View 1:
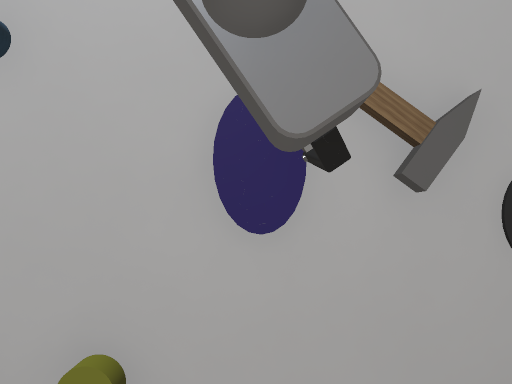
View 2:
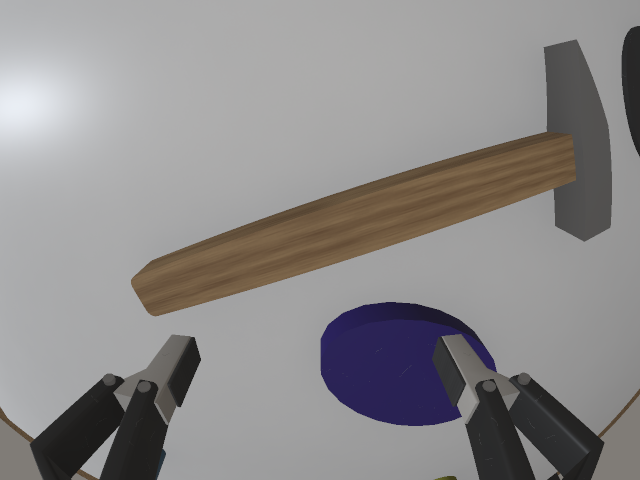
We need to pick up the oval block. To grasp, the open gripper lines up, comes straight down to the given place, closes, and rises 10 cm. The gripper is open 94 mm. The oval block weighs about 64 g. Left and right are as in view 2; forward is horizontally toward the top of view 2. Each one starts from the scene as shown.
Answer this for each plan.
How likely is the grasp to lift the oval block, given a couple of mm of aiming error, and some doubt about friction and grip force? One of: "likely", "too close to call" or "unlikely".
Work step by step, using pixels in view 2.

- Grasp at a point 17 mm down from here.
Open fingertips: (210, 323) and (422, 323)
Their height above the table: 3 mm
Way in: a finger hits the oval block at (427, 346).
Answer: unlikely

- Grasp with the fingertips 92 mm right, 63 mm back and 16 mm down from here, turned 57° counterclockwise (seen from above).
Open fingertips: (418, 440) and (527, 345)
Their height above the table: 4 mm
Way in: clear.
The fingers overlap it by 9 mm from their tips.
They only catch its edge, so the first finger pushes it aside.
Answer: unlikely

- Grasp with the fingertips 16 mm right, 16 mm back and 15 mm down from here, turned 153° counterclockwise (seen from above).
Open fingertips: (253, 319) and (429, 380)
Their height above the table: 6 mm
Way in: a finger hits the oval block at (426, 397).
Answer: unlikely

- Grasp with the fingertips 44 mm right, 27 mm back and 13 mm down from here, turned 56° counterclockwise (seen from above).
Open fingertips: (349, 421) and (477, 301)
Their height above the table: 7 mm
Way in: clear.
The fingers overlap it by 6 mm from their tips.
Width at the pads: 66 mm
Once gripped, the pads press on it about 5° from head-on.
Weight: about 64 g
Center of mass: (417, 374), 6 mm horizontally from the middle of where it's gripped
The pads can hold that.
Answer: likely

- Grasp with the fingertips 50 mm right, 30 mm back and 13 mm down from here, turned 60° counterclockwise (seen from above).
Open fingertips: (363, 424) and (482, 303)
Their height above the table: 7 mm
Way in: clear.
The fingers overlap it by 6 mm from their tips.
Width at the pads: 66 mm
Once gripped, the pads press on it head-on.
Weight: about 64 g
Center of mass: (417, 374), 1 mm horizontally from the middle of where it's gripped
The pads can hold that.
Answer: likely
